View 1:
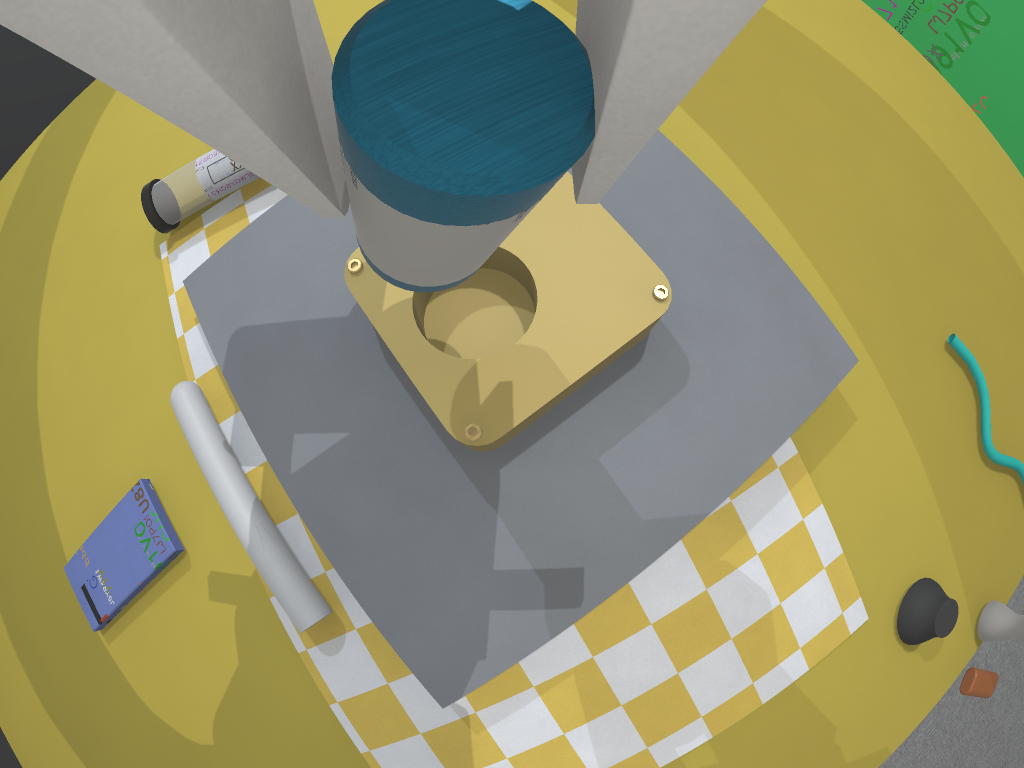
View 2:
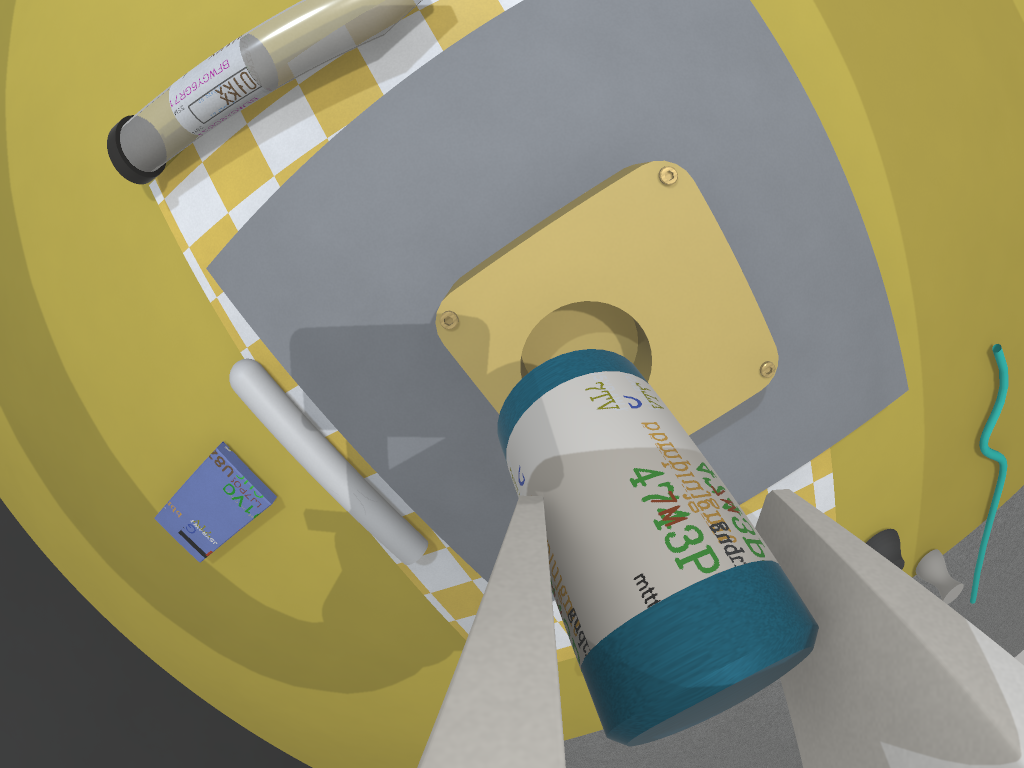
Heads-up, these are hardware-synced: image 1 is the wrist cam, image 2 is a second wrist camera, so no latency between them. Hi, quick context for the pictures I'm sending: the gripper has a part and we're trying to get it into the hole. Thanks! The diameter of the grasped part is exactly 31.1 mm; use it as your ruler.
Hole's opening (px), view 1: [474, 298]
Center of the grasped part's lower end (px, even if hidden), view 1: [425, 227]
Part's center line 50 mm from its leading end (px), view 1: [459, 113]
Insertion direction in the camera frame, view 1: [0.01, 0.19, 0.98]
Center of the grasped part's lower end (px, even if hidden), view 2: [570, 410]
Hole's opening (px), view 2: [587, 366]
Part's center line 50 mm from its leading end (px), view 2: [688, 633]
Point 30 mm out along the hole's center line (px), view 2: [604, 417]
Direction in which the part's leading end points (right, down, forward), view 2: [-0.26, -0.60, 0.76]
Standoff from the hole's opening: 34 mm
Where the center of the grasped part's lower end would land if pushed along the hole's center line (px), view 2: [558, 352]
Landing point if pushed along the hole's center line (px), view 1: [447, 287]

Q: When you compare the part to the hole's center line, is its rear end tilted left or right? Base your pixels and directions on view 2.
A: Right

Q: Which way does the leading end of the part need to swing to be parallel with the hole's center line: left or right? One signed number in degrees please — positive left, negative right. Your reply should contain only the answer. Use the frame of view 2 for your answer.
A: -11

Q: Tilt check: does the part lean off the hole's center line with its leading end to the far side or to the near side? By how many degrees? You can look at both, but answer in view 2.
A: Near side, 17°

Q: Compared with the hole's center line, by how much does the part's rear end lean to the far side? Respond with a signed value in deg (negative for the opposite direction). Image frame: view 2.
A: 17

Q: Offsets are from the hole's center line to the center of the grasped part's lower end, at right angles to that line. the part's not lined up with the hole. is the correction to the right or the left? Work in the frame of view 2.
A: to the right

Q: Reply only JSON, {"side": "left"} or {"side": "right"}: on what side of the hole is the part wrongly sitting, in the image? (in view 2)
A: {"side": "left"}

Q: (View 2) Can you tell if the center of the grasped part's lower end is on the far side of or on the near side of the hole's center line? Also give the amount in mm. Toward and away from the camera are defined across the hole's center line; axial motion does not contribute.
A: Near side, 6 mm

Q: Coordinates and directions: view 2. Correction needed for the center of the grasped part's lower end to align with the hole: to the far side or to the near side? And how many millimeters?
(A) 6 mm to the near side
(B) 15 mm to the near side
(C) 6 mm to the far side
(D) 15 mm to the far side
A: C

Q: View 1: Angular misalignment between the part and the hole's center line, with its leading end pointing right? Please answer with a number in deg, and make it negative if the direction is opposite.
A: -11

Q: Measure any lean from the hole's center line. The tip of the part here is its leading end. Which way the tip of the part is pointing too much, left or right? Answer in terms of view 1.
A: It points too much to the left.
